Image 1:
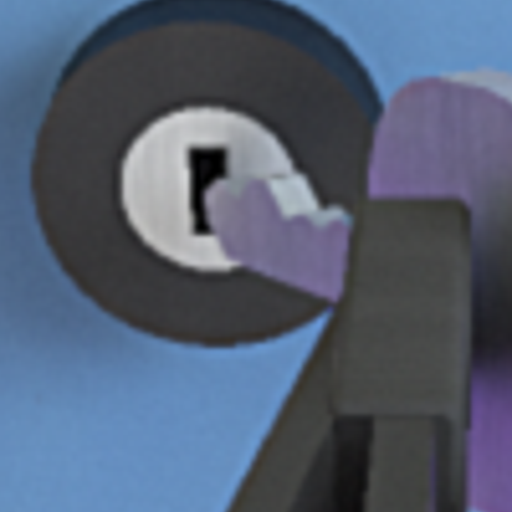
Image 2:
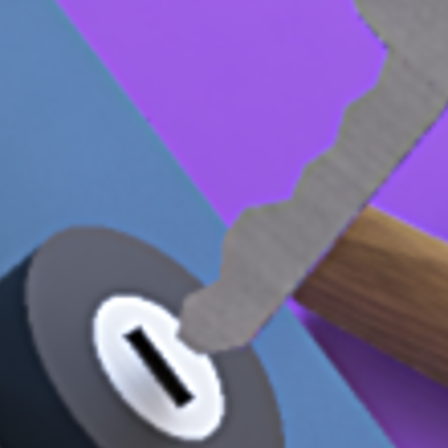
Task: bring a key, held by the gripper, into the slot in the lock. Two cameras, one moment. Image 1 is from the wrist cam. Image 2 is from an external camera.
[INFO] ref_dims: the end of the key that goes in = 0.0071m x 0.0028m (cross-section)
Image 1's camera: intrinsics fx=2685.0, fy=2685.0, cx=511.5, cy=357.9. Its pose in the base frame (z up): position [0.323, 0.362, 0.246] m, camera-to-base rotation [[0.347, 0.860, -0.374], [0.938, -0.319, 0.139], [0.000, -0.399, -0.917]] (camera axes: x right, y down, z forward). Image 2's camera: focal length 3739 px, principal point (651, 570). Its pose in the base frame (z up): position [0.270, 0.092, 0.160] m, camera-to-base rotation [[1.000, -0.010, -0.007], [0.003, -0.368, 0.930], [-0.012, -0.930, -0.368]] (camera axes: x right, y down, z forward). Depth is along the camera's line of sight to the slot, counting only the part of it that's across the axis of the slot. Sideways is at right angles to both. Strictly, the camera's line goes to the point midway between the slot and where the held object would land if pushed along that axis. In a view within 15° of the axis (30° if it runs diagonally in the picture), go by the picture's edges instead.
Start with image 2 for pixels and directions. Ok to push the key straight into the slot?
No. Tilt the key's rear end 11° down in the image and 31° toward the camera, pivoting on its leading end. Move the key 1.2 mm toward the camera. Then slide it straight in.
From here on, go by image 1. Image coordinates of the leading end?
(223, 203)
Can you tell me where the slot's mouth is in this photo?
(209, 189)
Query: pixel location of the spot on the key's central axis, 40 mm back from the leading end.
(485, 293)
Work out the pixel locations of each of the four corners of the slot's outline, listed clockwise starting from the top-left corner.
(186, 144), (227, 144), (231, 234), (192, 234)
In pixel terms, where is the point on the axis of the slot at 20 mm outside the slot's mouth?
(180, 308)
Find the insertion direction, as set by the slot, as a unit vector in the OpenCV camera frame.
[0.00, -0.46, 0.89]
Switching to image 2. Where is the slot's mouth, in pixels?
(158, 367)
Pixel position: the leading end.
(186, 347)
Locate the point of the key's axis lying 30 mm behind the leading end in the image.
(430, 57)
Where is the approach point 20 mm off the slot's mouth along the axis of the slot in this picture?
(329, 231)
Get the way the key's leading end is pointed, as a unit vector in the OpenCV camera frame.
[-0.64, 0.77, 0.00]
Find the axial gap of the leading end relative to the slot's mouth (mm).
2.4 mm
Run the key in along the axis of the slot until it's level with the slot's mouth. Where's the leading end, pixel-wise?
(166, 363)
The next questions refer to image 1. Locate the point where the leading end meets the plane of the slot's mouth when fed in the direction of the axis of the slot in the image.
(226, 190)
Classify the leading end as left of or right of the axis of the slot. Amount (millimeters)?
Right, 1.2 mm
